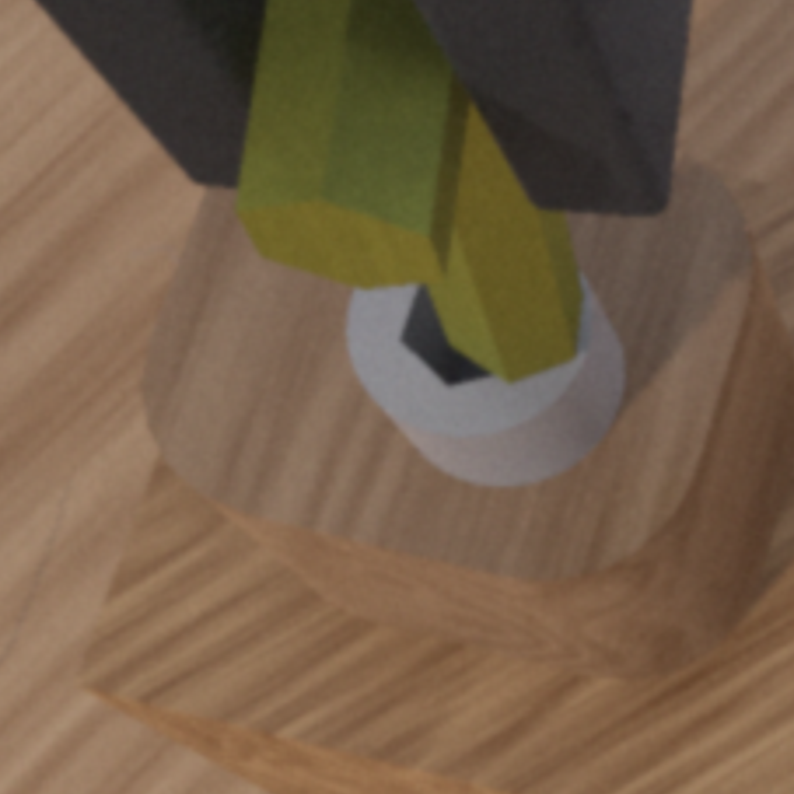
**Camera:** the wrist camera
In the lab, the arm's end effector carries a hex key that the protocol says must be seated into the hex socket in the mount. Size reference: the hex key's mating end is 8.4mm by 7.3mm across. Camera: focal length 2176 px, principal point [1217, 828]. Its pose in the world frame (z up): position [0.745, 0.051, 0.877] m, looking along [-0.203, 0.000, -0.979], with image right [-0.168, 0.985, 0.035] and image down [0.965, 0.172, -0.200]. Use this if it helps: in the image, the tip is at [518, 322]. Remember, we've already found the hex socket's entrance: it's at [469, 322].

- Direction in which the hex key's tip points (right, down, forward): [-0.19, 0.17, 0.97]
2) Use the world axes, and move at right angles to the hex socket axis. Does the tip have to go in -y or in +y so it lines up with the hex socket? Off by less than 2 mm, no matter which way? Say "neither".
-y
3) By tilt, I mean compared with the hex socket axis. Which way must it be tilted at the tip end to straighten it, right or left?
right
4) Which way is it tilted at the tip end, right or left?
left
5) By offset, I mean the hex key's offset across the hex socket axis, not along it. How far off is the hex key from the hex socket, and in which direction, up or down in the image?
0.9 mm down
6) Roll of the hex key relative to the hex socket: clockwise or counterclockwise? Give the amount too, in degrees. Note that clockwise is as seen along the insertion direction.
Counterclockwise, 10 deg
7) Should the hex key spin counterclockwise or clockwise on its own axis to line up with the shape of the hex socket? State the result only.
Clockwise
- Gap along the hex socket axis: 2.2 mm
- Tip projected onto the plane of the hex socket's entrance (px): [528, 337]
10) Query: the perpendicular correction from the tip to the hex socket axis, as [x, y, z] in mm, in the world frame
[-0.3, -3.7, 0.0]
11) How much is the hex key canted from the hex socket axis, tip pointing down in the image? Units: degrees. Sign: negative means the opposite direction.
-1
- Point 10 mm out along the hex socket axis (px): [416, 246]
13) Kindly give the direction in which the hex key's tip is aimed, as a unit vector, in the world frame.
[0.00, -0.15, -0.99]
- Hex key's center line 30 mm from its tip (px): [438, 67]
